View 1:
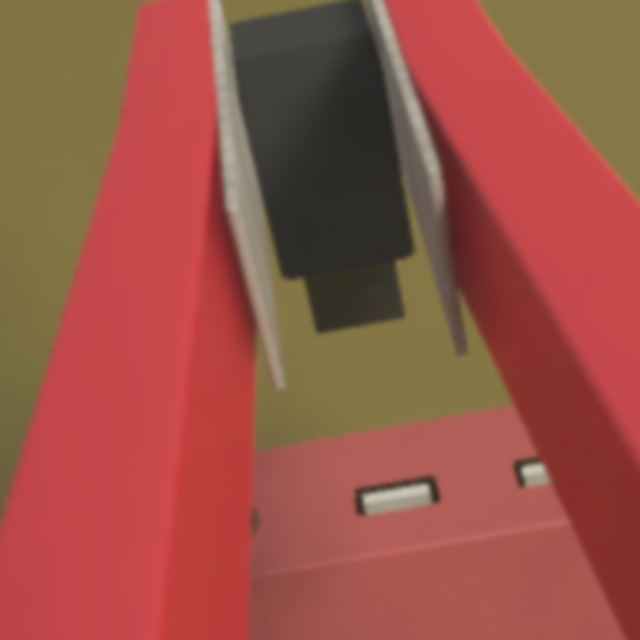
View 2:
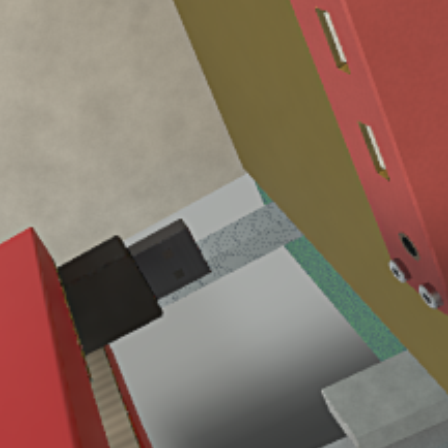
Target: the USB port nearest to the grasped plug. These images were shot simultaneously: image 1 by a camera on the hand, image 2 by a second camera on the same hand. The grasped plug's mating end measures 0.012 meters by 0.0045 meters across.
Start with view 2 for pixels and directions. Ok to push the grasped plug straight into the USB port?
Yes. It's lined up and straight, so guide it straight in.
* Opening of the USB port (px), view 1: (396, 495)
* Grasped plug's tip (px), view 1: (358, 315)
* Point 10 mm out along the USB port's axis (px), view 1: (386, 448)
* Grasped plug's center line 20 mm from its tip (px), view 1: (334, 199)
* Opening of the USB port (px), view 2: (373, 151)
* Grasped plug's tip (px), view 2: (196, 245)
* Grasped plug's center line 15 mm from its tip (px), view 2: (128, 281)
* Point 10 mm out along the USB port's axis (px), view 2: (322, 178)
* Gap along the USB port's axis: 35.9 mm
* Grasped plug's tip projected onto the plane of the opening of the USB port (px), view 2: (373, 151)
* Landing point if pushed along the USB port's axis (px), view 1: (396, 495)
